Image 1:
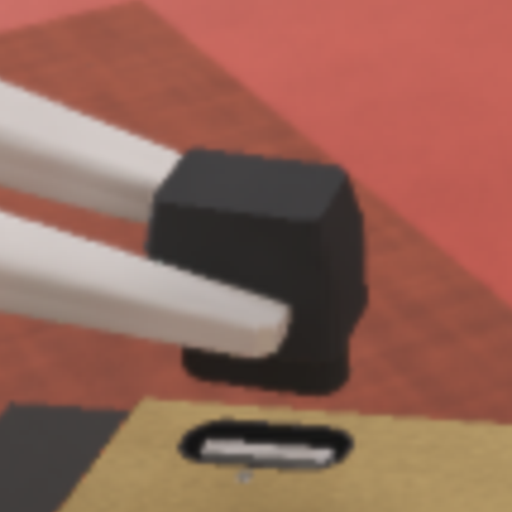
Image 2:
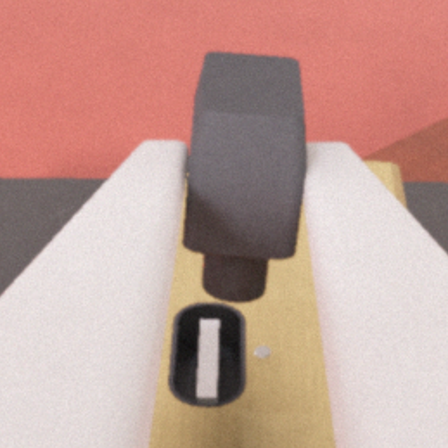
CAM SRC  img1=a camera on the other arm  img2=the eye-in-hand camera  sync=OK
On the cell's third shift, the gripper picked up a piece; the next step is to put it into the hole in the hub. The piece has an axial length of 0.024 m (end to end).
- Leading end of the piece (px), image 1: (266, 370)
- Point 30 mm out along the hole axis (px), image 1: (232, 214)
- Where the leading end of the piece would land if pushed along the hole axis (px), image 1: (279, 461)
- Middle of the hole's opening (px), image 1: (265, 444)
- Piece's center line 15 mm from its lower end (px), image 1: (257, 258)
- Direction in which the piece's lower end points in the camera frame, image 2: [-0.05, 0.88, 0.47]
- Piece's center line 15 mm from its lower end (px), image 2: (244, 155)
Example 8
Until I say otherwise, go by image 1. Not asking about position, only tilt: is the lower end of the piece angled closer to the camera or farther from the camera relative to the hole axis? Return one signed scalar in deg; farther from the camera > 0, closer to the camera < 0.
6
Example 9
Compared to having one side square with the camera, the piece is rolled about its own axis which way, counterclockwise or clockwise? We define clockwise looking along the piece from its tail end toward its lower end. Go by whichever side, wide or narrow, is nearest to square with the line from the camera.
Clockwise
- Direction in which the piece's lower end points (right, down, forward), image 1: [-0.01, 0.83, 0.56]
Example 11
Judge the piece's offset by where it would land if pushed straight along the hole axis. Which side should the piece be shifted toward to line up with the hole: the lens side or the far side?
the far side
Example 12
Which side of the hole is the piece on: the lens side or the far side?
the lens side
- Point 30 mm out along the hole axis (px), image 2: (207, 151)
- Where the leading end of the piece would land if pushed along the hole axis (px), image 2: (233, 338)
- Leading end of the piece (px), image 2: (233, 263)
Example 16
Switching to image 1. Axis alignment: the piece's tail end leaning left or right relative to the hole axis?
Right
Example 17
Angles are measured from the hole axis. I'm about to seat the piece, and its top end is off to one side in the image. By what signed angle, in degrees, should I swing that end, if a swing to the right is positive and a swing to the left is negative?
-3°
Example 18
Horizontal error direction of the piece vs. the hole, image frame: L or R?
R
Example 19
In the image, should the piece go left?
Yes
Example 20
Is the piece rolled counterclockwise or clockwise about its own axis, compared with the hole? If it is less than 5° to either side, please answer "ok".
ok
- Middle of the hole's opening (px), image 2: (208, 351)
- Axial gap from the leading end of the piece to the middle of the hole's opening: 12.2 mm
